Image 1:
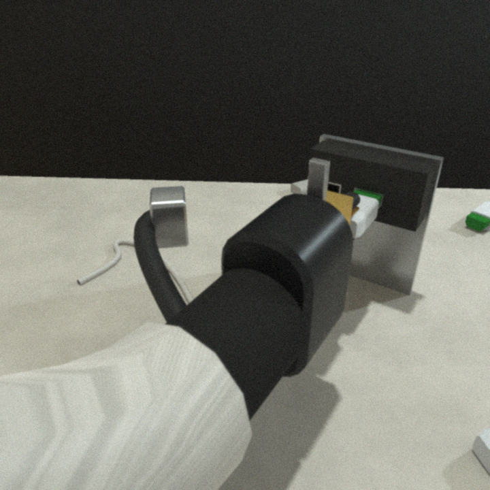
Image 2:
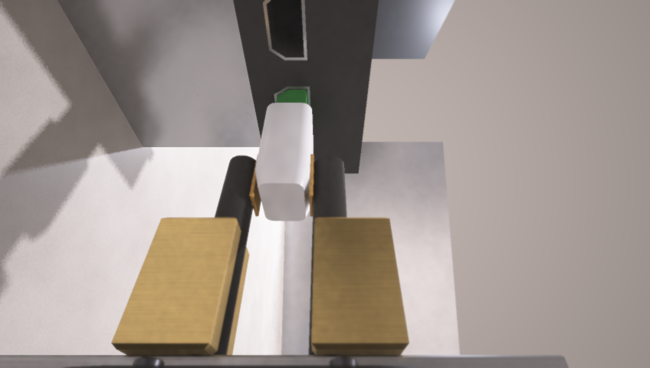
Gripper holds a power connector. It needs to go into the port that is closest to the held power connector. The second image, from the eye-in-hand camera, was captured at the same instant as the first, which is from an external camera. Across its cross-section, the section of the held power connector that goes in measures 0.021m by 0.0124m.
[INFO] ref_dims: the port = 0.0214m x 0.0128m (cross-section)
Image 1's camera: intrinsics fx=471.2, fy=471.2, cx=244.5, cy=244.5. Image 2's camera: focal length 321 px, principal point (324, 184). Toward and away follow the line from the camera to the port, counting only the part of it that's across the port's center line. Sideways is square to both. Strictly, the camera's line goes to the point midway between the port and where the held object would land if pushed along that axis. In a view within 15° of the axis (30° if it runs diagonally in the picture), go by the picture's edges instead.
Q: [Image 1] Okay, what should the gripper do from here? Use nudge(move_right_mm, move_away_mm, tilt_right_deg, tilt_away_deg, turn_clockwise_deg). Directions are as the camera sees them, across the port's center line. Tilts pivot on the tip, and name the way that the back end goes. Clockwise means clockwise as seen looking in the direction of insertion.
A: nudge(-0.1, -0.1, 0, 0, 0)
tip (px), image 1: (367, 199)
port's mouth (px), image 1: (367, 199)
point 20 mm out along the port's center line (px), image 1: (358, 209)
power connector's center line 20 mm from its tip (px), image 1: (358, 209)
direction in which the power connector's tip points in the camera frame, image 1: [0.54, -0.45, 0.71]
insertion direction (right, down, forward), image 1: [0.54, -0.45, 0.71]
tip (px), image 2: (293, 110)
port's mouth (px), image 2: (293, 110)
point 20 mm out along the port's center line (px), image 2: (290, 141)
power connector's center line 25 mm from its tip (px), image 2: (289, 150)
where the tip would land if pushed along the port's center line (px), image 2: (293, 110)
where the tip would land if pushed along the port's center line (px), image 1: (367, 199)
